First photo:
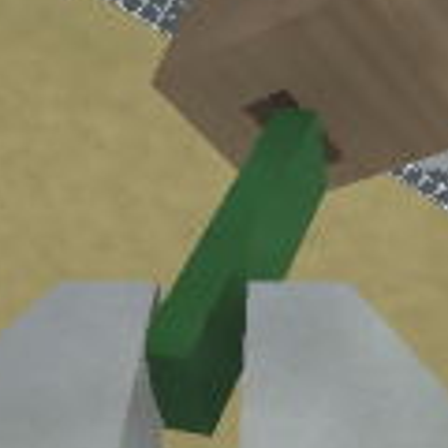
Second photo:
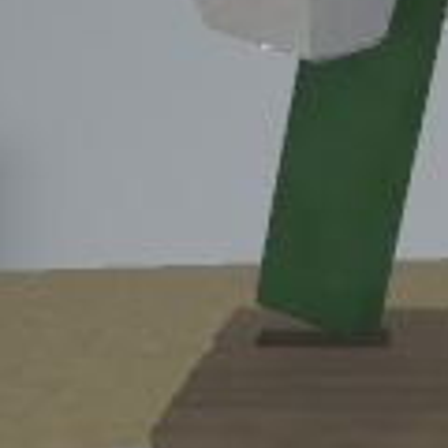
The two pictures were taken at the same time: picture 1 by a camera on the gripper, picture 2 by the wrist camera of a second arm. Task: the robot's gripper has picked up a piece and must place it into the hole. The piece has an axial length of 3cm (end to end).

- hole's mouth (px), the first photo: (294, 133)
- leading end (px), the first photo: (303, 146)
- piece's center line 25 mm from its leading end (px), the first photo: (200, 345)
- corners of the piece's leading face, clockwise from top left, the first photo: (277, 106), (317, 108), (328, 184), (290, 181)
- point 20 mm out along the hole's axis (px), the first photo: (246, 312)
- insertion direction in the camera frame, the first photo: [0.19, -0.72, 0.67]
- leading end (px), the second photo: (316, 317)
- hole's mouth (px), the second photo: (323, 337)
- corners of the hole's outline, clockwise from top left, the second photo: (264, 327), (388, 328), (386, 347), (254, 346)
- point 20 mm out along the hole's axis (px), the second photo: (318, 60)
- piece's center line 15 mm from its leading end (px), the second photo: (356, 110)
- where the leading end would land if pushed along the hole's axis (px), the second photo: (316, 342)
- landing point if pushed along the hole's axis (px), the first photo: (307, 132)
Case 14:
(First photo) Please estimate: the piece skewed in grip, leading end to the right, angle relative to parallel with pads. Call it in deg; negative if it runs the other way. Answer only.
19
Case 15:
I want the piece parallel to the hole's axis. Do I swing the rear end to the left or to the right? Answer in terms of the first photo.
right
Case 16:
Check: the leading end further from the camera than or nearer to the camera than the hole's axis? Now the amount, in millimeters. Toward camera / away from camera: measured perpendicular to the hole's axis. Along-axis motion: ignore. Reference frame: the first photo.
nearer, 0.6 mm
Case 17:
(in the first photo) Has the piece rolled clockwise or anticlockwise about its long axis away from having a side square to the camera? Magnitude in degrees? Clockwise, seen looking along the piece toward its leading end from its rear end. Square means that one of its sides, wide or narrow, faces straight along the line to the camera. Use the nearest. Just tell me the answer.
anticlockwise, 29°
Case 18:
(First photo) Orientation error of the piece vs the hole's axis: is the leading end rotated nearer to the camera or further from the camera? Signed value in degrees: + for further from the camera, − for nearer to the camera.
8
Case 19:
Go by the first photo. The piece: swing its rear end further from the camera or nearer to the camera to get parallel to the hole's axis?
further
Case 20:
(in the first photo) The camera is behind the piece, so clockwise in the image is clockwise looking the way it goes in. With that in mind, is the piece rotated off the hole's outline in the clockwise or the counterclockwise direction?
It's rotated off in the clockwise direction.
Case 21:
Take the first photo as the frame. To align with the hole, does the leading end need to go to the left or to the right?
left
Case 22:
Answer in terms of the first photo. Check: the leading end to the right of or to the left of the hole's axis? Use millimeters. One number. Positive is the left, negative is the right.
-1.1
